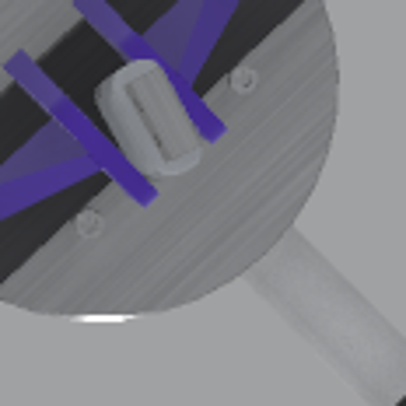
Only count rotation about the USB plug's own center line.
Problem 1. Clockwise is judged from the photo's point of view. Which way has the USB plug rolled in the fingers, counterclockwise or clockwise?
clockwise
